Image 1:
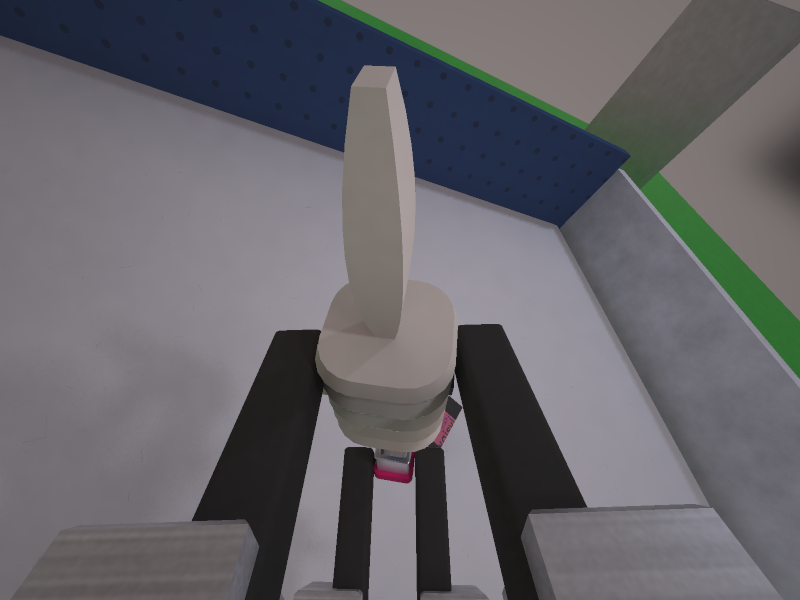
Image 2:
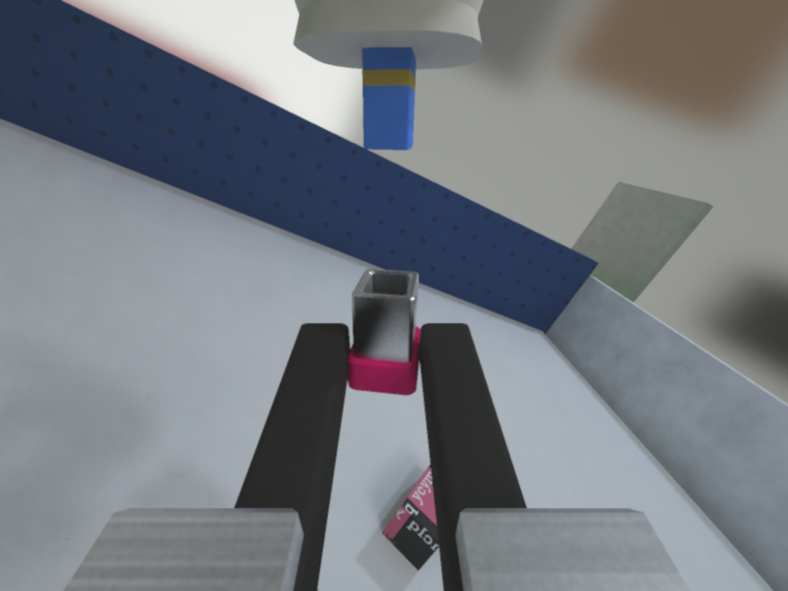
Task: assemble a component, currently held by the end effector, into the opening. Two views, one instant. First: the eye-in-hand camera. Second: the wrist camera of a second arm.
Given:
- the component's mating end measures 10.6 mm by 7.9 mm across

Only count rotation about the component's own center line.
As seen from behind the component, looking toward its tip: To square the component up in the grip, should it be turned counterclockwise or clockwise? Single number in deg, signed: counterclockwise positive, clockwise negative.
11

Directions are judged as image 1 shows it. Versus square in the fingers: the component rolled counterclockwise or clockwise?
clockwise

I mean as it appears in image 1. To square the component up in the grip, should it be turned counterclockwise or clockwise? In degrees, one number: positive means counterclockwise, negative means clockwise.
11

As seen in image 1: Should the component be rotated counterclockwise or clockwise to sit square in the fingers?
counterclockwise

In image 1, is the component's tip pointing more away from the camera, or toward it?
away
